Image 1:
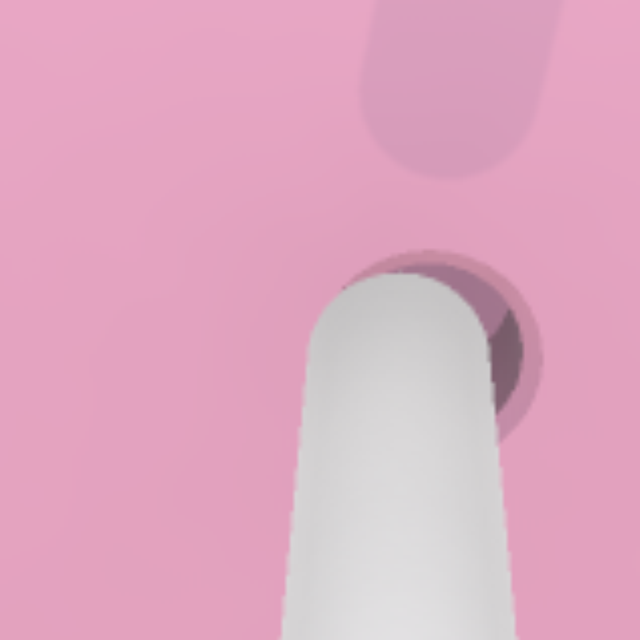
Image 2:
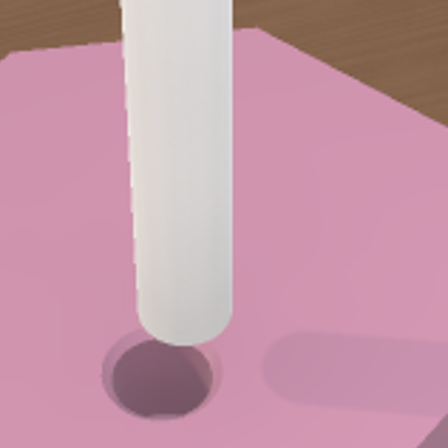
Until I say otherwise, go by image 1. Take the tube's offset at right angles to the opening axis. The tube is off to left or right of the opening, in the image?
Left
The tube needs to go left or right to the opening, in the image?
Right
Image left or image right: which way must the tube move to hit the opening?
Image right
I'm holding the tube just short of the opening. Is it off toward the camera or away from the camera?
It's off toward the camera.
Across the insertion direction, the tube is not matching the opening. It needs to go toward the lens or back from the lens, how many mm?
Back from the lens, 3.6 mm.
